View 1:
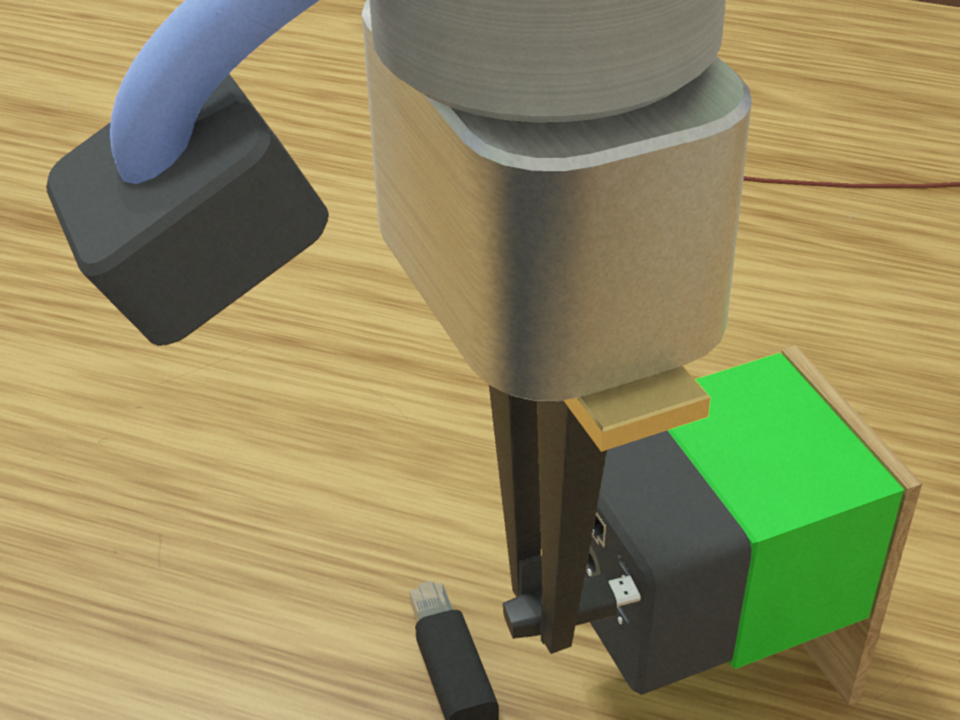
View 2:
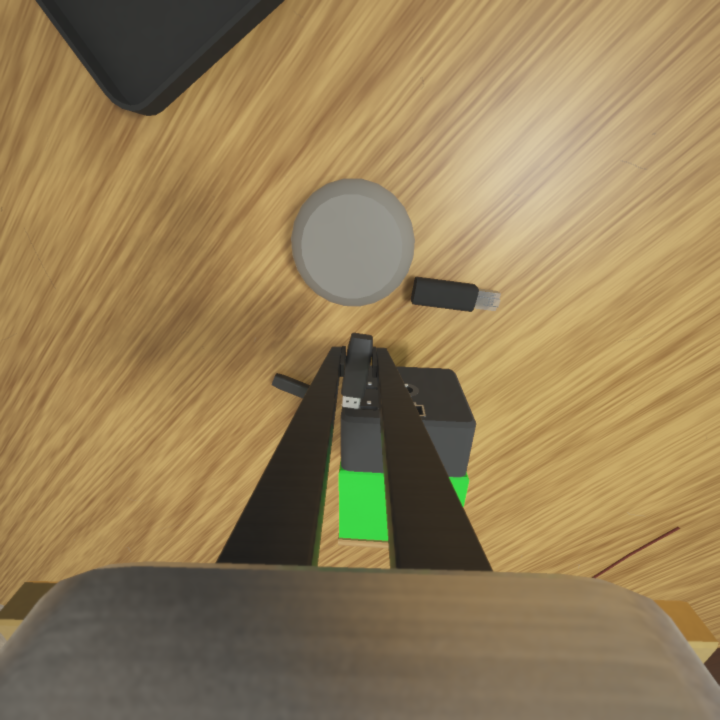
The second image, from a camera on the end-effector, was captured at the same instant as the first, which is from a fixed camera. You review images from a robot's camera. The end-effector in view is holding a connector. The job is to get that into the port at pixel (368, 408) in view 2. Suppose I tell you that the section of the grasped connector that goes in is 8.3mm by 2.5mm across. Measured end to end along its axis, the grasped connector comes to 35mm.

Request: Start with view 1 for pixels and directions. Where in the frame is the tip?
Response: [635, 587]

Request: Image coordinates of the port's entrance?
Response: [625, 568]

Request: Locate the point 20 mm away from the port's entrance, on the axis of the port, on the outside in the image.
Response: [559, 591]

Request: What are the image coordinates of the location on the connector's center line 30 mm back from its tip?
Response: [527, 615]

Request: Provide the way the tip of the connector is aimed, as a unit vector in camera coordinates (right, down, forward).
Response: [0.96, -0.21, 0.19]

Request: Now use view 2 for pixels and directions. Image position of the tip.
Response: [350, 406]

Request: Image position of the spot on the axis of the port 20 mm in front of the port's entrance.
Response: [370, 370]

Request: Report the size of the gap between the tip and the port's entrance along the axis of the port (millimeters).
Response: 1.8 mm

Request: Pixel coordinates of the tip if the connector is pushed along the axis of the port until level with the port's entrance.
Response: [350, 409]

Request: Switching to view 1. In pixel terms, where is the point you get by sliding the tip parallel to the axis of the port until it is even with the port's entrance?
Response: [641, 585]

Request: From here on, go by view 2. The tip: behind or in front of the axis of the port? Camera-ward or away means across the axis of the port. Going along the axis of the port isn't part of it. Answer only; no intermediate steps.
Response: In front

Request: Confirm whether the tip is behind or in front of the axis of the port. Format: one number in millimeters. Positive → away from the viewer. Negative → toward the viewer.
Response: -1.8

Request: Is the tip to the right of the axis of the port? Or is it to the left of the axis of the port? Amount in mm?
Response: Left, 8.6 mm

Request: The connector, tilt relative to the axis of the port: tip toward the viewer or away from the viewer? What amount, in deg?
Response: Toward, 2 deg

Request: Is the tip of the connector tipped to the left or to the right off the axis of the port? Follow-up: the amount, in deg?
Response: Left, 7 deg
